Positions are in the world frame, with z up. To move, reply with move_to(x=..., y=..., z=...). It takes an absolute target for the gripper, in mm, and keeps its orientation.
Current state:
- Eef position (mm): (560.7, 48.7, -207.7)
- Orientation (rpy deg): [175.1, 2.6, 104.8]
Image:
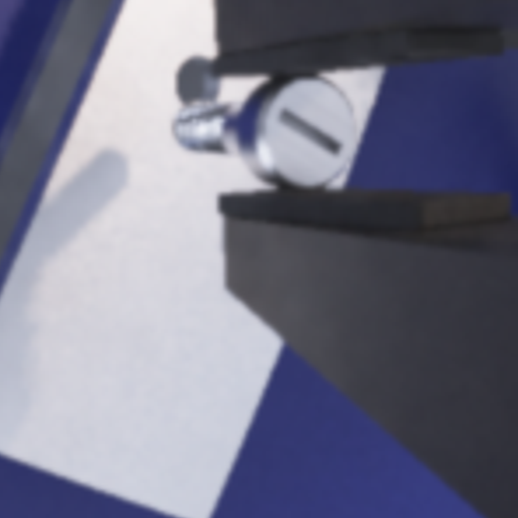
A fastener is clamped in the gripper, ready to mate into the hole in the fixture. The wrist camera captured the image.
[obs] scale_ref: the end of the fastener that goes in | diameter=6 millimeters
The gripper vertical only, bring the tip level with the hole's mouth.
move_to(x=560.7, y=48.7, z=-217.2)
